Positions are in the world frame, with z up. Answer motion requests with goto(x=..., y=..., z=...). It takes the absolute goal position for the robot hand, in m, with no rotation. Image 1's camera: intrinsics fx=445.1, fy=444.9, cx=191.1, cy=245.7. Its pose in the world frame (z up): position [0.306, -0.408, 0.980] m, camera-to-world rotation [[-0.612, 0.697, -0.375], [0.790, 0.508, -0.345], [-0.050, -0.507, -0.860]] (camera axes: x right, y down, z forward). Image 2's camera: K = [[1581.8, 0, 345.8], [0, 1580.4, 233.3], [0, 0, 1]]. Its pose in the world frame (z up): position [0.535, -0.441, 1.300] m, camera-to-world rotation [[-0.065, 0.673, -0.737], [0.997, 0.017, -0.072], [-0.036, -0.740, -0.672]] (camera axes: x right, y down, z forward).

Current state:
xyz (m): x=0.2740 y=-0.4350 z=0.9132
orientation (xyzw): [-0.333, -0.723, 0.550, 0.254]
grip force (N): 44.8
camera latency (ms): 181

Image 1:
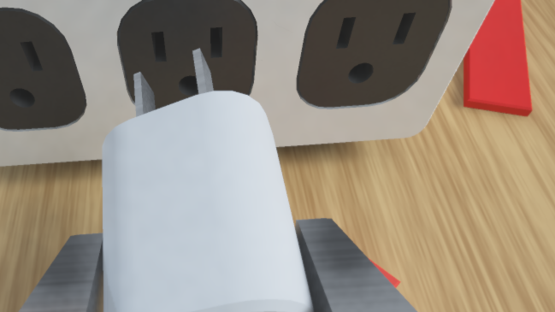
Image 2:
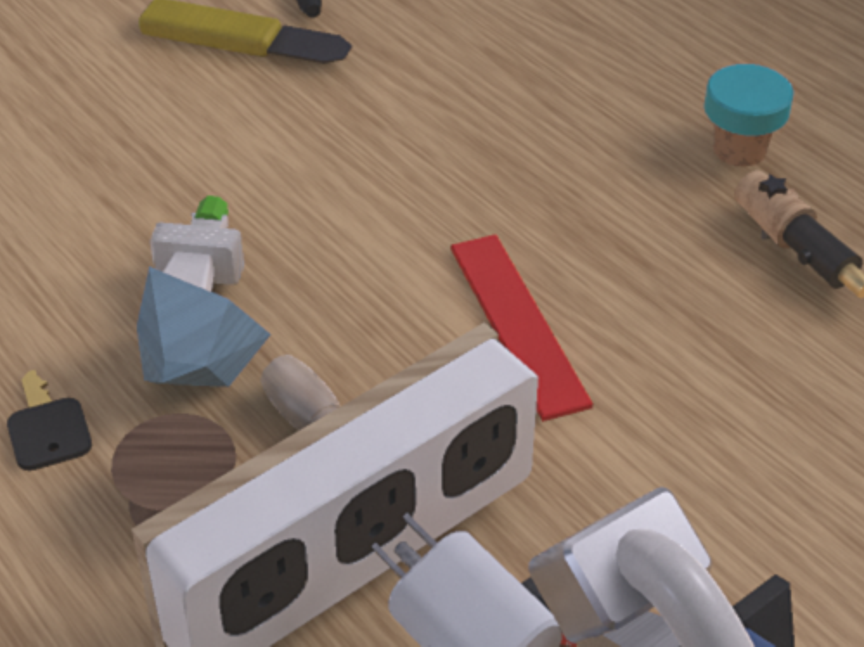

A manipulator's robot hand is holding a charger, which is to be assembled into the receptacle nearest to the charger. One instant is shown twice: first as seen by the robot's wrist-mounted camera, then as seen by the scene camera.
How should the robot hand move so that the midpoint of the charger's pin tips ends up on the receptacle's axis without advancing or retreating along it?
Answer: goto(x=0.2728, y=-0.4336, z=0.9102)
